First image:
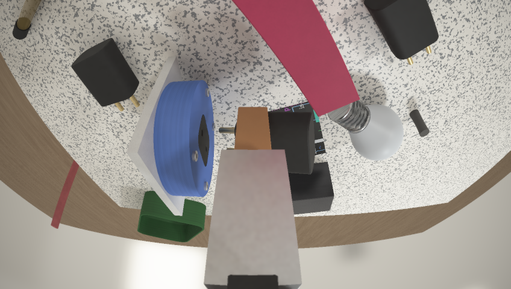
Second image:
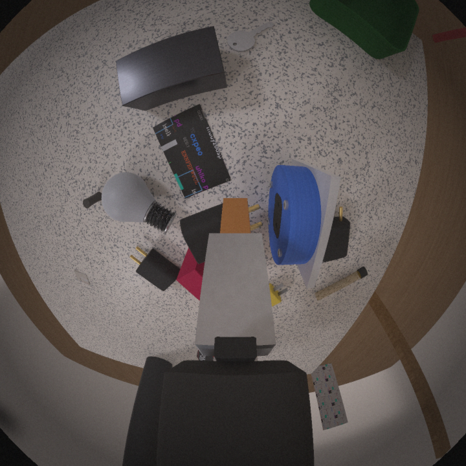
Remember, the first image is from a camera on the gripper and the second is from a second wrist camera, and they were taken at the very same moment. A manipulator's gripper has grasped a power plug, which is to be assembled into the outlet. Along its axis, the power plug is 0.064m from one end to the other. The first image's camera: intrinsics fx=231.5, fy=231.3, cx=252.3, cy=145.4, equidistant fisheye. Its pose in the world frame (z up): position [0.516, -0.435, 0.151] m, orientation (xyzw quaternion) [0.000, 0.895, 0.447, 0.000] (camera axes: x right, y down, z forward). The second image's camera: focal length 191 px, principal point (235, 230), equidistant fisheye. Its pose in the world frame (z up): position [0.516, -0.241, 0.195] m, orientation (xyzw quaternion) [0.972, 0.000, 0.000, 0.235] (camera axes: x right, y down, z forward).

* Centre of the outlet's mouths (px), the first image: (204, 141)
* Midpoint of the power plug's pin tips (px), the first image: (223, 140)
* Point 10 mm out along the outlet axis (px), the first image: (217, 141)
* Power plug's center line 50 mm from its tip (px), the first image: (291, 143)
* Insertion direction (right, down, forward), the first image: [-1.00, 0.00, 0.00]
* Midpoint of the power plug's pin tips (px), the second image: (260, 215)
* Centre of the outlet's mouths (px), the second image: (277, 215)
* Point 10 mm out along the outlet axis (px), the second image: (265, 215)
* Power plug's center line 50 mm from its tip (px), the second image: (204, 236)
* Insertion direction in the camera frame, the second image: [1.00, 0.00, 0.00]
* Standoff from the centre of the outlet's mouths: 14 mm
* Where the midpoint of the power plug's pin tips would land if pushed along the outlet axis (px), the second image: (277, 215)
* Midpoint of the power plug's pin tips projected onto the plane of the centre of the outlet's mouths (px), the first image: (204, 140)
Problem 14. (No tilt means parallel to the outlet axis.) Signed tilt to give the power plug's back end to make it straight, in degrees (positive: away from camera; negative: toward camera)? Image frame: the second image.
+8°
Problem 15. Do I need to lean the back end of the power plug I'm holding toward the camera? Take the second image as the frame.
No.
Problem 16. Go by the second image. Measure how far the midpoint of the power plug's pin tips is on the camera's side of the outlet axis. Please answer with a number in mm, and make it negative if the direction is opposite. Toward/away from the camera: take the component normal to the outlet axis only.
0
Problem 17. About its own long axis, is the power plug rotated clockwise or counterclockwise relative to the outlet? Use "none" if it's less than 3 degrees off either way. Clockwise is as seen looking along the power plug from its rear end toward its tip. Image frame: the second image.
Clockwise
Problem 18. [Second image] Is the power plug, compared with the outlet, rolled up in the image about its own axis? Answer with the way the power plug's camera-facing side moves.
No
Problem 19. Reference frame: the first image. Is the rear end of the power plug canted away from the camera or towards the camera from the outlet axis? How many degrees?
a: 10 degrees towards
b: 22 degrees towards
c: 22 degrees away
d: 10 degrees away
b
